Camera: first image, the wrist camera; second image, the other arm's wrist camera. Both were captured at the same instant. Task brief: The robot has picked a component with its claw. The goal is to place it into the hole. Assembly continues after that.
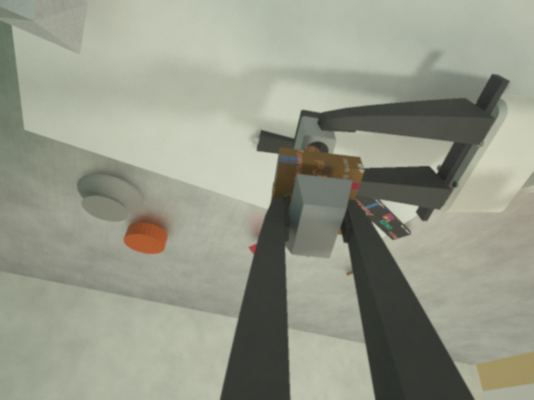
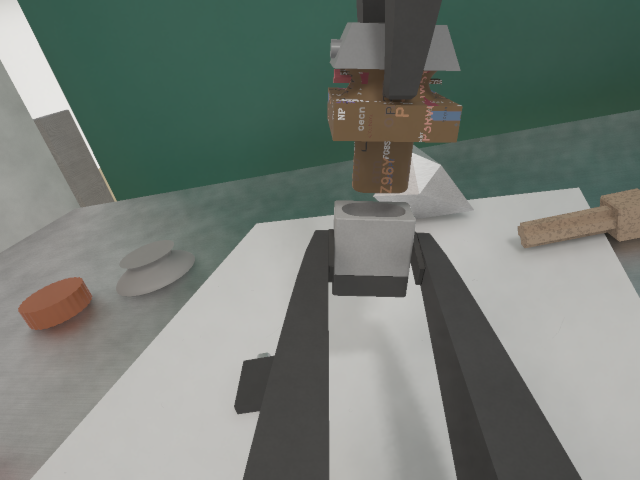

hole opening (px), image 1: (314, 160)
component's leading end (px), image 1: (308, 162)
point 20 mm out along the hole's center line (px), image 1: (317, 178)
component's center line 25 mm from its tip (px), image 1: (311, 187)
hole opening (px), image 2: (373, 209)
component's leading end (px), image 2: (379, 188)
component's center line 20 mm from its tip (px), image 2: (384, 140)
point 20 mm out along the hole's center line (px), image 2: (377, 162)
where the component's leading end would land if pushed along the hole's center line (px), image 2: (378, 205)
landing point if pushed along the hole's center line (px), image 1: (307, 155)
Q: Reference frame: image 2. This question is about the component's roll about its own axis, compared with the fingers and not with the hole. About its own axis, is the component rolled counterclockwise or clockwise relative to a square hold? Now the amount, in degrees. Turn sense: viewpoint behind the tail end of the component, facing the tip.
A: 6° clockwise
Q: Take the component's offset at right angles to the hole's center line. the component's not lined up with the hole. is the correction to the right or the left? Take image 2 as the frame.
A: to the left
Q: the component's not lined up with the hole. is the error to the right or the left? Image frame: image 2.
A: to the right
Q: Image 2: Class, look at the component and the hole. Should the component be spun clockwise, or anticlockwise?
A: clockwise
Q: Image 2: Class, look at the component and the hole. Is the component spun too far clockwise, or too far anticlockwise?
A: anticlockwise
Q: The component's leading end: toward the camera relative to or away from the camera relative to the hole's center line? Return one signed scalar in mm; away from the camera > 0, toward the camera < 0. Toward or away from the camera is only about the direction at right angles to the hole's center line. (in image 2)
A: 5.0
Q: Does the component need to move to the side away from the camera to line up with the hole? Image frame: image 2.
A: No
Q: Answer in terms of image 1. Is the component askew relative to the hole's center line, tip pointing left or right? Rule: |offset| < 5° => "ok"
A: ok
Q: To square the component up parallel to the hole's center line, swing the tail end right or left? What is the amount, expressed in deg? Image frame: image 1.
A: 0°
